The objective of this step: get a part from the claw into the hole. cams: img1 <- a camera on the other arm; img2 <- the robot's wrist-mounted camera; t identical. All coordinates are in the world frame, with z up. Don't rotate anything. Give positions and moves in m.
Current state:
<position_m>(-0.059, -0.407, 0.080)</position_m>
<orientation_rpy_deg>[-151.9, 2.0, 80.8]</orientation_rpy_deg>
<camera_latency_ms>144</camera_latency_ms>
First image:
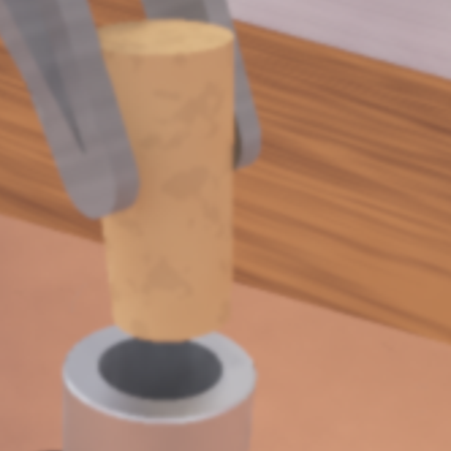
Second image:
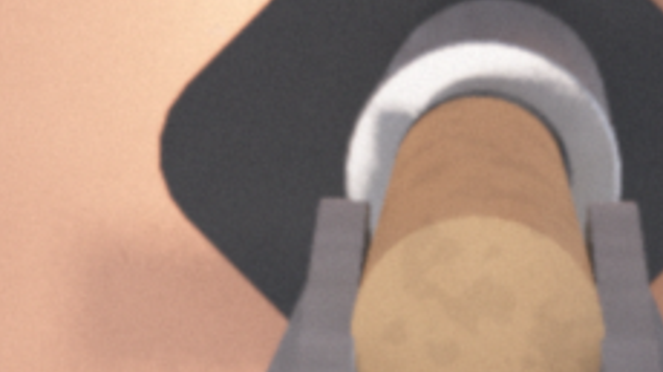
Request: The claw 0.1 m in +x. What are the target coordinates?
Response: (0.041, -0.407, 0.080)
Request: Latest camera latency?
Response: 144 ms
